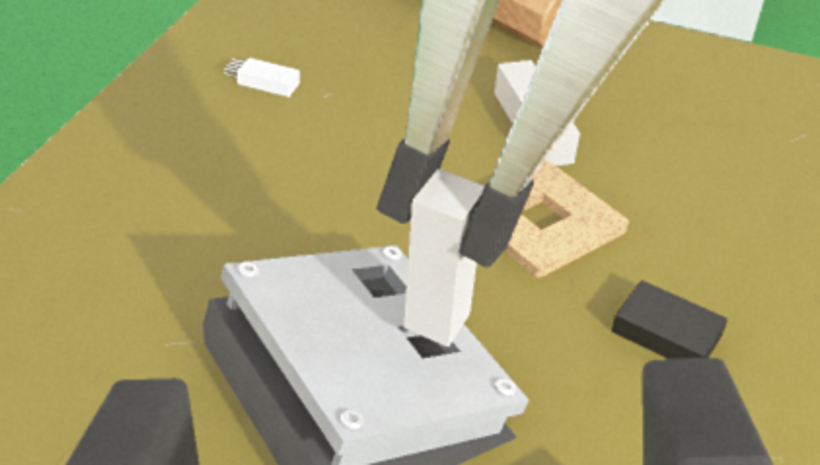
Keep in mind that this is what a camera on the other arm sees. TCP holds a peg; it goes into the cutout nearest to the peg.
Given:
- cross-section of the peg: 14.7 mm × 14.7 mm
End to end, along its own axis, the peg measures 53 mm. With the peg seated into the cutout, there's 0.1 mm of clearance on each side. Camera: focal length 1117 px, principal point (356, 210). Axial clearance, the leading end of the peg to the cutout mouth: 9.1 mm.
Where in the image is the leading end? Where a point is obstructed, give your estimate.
(437, 320)

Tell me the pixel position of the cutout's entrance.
(428, 339)

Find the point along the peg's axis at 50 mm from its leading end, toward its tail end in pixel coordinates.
(448, 201)

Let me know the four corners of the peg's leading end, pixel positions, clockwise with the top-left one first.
(426, 295), (469, 313), (448, 346), (403, 327)

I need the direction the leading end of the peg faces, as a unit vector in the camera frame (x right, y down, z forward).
[-0.01, 0.71, 0.70]

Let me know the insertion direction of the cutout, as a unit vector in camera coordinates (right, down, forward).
[-0.27, 0.81, 0.51]

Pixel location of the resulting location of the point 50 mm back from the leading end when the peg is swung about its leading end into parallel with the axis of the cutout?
(492, 183)

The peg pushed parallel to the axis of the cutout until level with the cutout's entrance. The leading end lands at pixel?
(427, 343)

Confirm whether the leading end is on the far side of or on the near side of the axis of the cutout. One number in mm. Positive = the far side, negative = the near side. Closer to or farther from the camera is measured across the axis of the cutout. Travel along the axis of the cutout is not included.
-2

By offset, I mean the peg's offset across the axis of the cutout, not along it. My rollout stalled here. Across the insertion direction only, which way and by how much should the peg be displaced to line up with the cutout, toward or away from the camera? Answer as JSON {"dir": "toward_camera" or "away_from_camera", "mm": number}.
{"dir": "away_from_camera", "mm": 2}

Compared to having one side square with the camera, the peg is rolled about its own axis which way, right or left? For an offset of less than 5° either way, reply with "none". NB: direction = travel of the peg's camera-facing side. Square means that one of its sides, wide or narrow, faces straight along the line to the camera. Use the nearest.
left

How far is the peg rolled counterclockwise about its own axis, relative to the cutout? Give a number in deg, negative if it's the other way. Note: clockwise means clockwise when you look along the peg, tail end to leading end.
32

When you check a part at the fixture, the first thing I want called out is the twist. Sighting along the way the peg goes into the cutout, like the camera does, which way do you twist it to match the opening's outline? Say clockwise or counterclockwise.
clockwise

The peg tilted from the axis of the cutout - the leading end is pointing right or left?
right

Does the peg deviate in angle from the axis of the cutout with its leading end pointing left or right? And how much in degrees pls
right, 10°

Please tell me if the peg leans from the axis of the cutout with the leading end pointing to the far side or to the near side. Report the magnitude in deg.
far side, 17°
